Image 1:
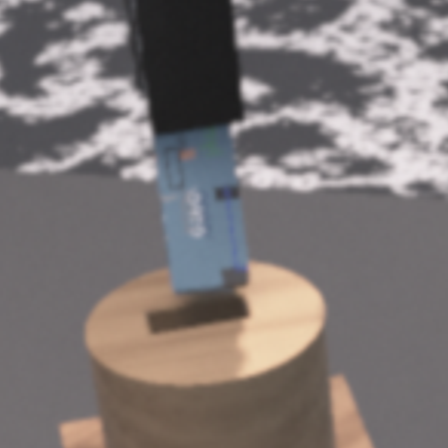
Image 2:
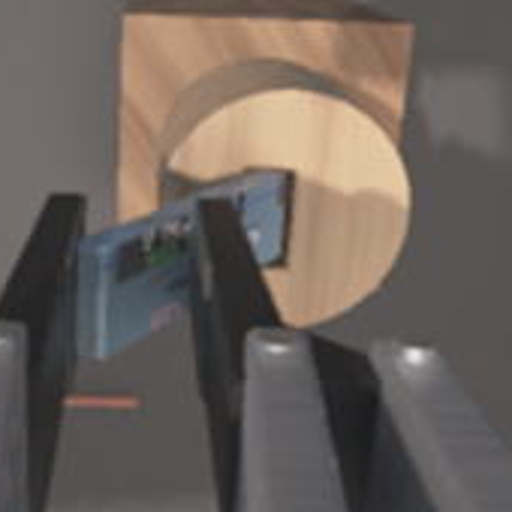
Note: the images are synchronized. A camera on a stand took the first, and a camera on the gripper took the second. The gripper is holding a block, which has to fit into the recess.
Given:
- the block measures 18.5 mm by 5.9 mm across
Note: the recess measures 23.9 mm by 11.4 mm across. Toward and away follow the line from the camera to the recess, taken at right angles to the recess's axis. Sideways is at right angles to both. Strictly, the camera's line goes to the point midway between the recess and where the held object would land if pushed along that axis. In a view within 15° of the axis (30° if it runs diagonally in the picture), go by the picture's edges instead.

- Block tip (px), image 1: [211, 291]
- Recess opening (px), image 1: [197, 313]
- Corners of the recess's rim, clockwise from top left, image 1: [144, 310], [242, 294], [250, 316], [151, 333]
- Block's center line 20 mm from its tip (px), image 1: [200, 206]
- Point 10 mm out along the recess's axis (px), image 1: [192, 277]
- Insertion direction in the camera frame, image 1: [0.07, 0.79, 0.60]
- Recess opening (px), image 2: [267, 220]
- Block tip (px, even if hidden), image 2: [272, 211]
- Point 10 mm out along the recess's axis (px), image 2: [273, 235]
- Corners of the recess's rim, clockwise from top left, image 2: [245, 169], [296, 170], [287, 269], [238, 268]
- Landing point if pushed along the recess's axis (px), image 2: [268, 203]
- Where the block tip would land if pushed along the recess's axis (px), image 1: [214, 311]

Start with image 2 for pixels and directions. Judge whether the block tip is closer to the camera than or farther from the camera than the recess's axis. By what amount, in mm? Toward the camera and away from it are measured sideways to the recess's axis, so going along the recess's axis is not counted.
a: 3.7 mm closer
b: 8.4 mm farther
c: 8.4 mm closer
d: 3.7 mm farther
a

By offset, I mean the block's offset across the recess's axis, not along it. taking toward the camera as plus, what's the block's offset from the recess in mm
+3.7 mm

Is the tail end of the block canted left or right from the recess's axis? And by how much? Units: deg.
28 deg left

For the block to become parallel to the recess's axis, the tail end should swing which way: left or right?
Right

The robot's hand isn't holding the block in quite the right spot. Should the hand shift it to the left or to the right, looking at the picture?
It should shift it to the left.

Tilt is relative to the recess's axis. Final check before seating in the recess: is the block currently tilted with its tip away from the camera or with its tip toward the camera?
It is tilted with its tip 18° away from the camera.

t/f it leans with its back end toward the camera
true
